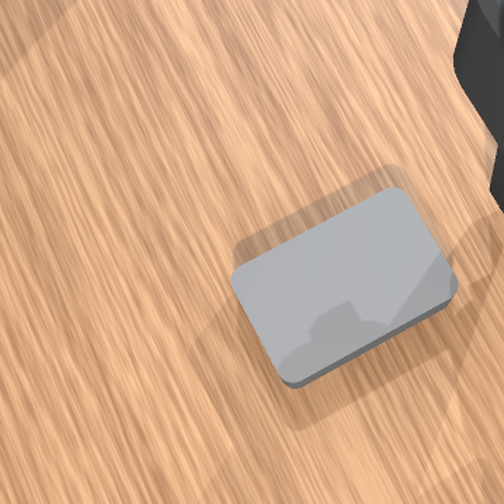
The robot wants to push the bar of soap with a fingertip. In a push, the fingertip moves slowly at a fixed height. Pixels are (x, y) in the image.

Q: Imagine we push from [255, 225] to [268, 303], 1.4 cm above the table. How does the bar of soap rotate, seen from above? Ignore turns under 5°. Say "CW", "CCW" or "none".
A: CCW
